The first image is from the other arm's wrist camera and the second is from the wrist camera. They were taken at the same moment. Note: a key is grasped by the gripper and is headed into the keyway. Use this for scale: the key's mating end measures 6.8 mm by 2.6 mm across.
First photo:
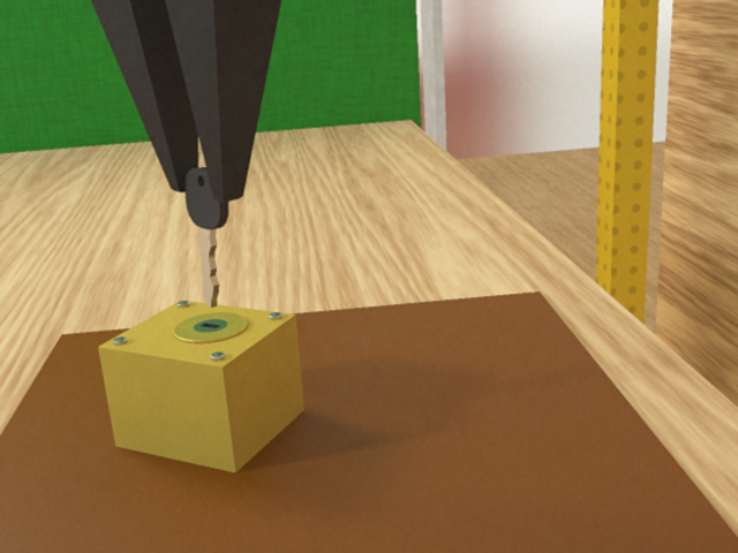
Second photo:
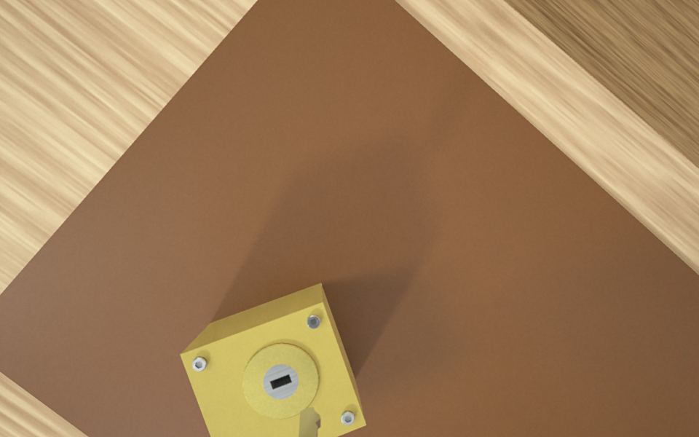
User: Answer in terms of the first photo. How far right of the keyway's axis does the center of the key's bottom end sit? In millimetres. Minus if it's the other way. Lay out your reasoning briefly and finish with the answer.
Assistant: Tip at [212, 306], keyway at [210, 325]
Gap along the axis ≈ 12.0 mm
Pushed straight in, it lands at [216, 337]
Its miss has a component of 4.1 px right
Scale that way ≈ 2.77 px/mm
Offset = 4.1 / 2.77 = 1.5 mm
So: 1.5
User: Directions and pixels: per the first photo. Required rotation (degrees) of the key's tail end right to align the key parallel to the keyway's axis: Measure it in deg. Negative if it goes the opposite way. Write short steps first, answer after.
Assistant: Tip at [212, 306]
30 mm back along its center line: [207, 224]
If it were straight, that would be at [202, 225]
The difference has a component of 5.9 px right
At about 2.94 px/mm, that's 5.9 / 2.94 = 2.0 mm
Its tail end leans asin(2.0 / 30) = 4° that way, so its tip points left
So: -4
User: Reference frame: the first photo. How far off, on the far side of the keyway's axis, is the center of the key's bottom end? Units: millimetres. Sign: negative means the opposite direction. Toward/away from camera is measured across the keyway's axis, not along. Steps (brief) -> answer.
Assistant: The first photo: tip at [212, 306], keyway at [210, 325]
The second photo: tip at [310, 411], keyway at [280, 381]
Let g be the gap along the axis, d the offset away from the first photo's camera, and s the offset to the right in the first photo
s ≈ 1.5 mm
In the first photo it looks 6.8 mm out along the axis: 0.93 g + 0.37 d = 6.8
In the second photo it looks 11.7 mm across the axis (right is positive): -0.93 d + 0.37 s = 11.7
Solving: g = 12.1 mm, d = -12.0 mm
So: -12.0
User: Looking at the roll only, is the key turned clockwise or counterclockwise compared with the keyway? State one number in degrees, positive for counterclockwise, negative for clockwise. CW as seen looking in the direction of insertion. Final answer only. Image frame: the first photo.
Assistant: -20
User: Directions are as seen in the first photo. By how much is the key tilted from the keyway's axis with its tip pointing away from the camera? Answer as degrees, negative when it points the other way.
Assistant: -2
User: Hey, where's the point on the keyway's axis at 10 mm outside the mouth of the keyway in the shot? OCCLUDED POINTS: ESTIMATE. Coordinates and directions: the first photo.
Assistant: [207, 300]
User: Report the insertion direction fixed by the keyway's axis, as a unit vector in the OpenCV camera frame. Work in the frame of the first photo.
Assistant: [0.06, 0.94, 0.33]
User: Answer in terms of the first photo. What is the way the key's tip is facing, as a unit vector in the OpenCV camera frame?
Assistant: [0.00, 0.96, 0.29]
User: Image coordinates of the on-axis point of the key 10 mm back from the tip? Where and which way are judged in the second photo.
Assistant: [310, 424]
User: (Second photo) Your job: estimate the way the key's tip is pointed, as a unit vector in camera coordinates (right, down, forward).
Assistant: [-0.10, 0.06, 0.99]
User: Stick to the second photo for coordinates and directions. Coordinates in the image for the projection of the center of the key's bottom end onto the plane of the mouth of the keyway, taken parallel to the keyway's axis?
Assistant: [310, 395]
